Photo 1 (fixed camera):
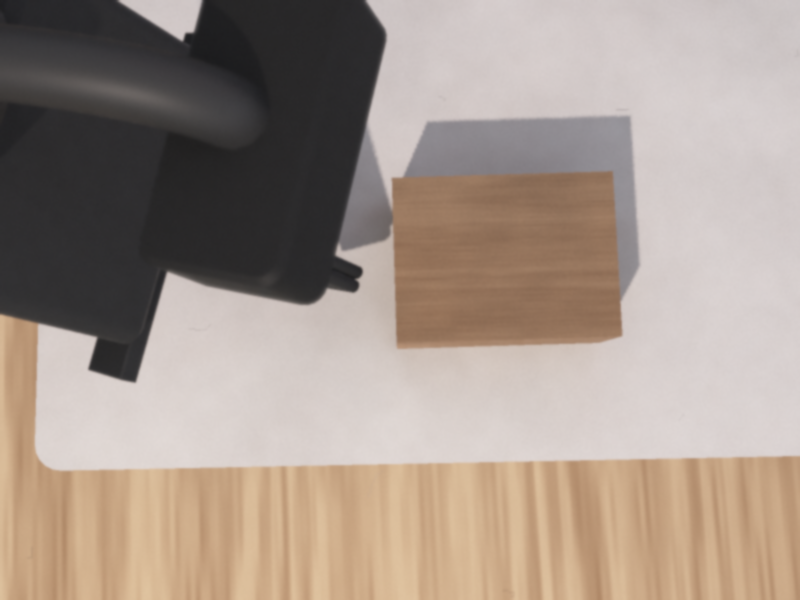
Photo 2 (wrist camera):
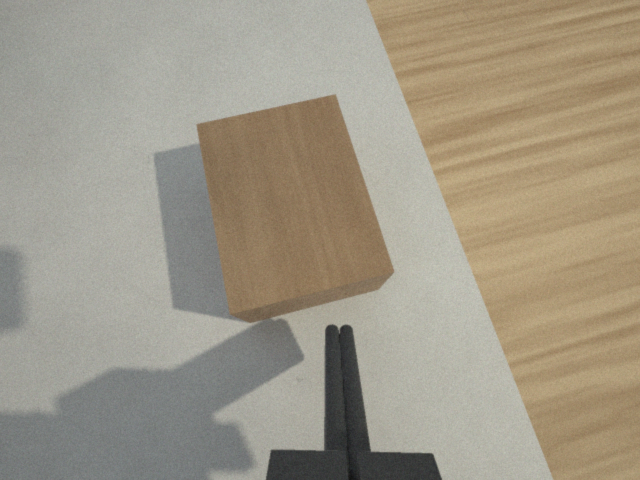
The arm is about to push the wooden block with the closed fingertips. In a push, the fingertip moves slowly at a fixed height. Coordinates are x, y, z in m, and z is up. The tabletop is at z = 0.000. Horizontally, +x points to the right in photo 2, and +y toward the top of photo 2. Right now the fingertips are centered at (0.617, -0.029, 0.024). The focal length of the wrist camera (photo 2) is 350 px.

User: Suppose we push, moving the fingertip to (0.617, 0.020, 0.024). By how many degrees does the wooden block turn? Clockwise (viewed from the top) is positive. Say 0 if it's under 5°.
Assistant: -20

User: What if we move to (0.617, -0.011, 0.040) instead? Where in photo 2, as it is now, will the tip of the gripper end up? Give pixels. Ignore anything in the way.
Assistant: (339, 290)

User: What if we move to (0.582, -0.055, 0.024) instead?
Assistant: (239, 423)

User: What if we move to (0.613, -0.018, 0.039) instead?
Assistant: (327, 309)

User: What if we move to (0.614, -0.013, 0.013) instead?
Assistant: (328, 305)
